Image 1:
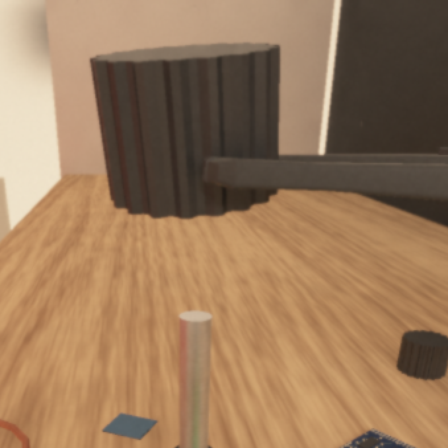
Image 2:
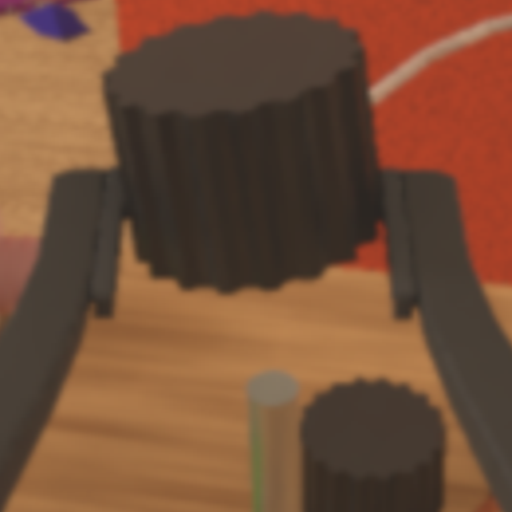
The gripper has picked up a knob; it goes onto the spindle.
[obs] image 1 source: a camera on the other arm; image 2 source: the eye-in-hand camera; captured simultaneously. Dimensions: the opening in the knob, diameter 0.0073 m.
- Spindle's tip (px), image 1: [195, 316]
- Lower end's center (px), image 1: [194, 192]
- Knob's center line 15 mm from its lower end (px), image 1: [188, 104]
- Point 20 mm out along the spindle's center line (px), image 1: [197, 218]
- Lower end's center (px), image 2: [259, 229]
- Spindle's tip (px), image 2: [272, 387]
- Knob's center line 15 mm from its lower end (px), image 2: [241, 120]
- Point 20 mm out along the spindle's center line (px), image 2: [267, 265]
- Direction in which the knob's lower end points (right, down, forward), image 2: [0.14, 0.91, 0.40]
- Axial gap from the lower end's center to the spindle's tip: 25.0 mm
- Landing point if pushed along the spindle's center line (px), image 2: [265, 382]
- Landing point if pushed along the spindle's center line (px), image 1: [192, 317]
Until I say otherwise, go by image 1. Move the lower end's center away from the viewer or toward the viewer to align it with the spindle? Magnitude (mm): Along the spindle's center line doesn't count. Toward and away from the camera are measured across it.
1.2 mm away
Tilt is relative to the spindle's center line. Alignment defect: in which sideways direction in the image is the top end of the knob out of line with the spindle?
Left
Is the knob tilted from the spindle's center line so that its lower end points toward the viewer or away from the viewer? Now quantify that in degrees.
8.2° away
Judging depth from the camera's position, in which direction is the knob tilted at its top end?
Toward the camera's position
